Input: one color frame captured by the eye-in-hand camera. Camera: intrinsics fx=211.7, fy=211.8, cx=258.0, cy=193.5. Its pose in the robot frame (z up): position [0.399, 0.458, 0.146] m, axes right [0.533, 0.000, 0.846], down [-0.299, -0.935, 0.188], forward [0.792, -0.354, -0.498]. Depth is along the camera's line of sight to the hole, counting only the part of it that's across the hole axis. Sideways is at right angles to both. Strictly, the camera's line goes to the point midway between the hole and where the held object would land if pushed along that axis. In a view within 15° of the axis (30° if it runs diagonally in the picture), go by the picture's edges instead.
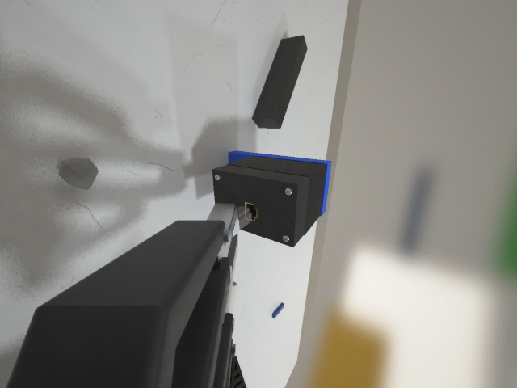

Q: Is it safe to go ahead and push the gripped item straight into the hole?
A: Yes. It's lined up and straight, so push it straight in.
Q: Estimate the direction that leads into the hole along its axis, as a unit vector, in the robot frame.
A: [1.00, 0.00, 0.00]
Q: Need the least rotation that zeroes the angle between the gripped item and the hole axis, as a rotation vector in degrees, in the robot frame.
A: [0, 0, 0]
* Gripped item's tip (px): (245, 214)
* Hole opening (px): (249, 211)
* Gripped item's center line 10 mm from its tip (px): (236, 220)
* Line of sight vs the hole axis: 42 deg
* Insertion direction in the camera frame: [0.53, -0.30, 0.79]
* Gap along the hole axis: 0.0052 m
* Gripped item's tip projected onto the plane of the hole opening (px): (249, 211)
